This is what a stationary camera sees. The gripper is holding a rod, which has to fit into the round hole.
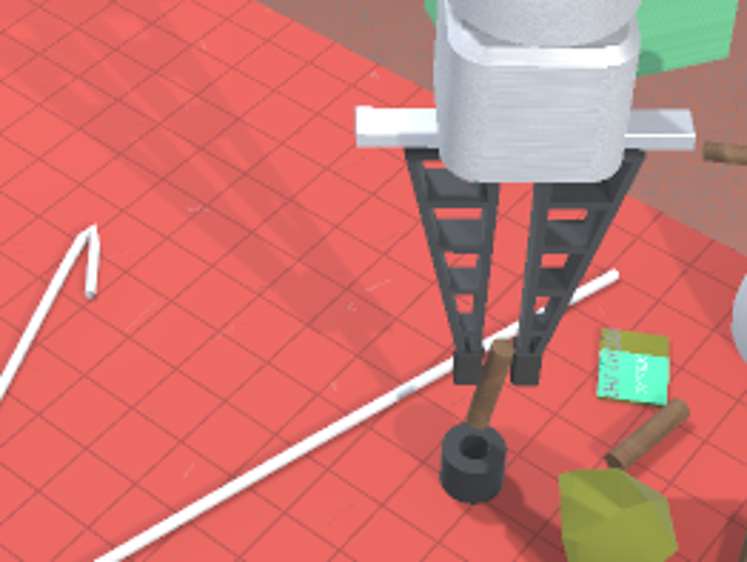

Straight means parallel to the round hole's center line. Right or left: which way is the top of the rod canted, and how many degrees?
Right, 9.7 degrees

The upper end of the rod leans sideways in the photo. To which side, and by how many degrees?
Right, 9.7°

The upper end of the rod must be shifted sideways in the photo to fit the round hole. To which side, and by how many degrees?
Left, 9.7°

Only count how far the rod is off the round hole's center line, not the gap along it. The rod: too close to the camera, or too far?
Too far

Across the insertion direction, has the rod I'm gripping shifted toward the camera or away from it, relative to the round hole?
It has shifted away from the camera.

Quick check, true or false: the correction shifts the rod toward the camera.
True
